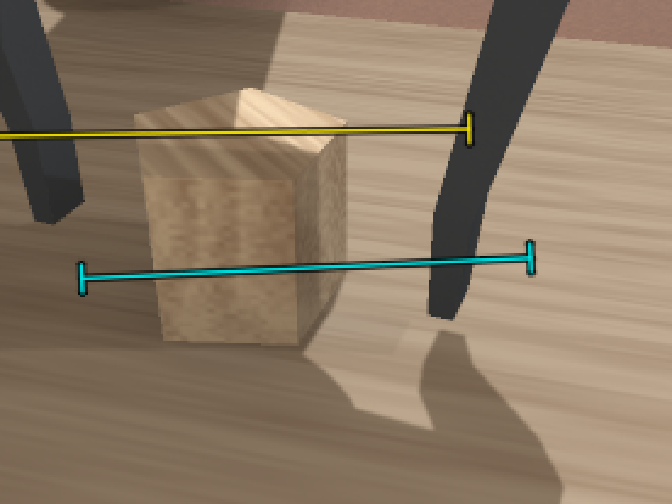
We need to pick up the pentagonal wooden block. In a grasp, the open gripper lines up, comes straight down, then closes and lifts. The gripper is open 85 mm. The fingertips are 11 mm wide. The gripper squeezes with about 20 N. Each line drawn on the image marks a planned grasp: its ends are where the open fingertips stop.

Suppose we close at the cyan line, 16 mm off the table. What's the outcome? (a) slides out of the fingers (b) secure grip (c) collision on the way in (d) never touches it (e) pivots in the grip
b
